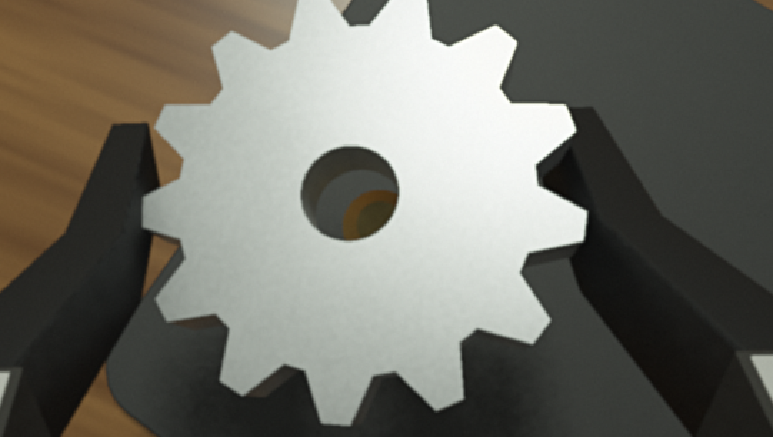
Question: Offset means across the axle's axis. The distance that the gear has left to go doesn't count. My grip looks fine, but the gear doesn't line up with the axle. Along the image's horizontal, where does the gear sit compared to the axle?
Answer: To the left of it.
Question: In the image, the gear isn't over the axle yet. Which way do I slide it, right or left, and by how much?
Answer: Right, 3 mm
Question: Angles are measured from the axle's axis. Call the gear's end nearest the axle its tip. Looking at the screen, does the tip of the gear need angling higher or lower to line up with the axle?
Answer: Higher
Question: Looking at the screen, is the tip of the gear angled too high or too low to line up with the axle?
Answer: Too low
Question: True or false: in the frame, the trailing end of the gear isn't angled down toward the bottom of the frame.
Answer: True
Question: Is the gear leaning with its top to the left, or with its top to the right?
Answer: Top to the left
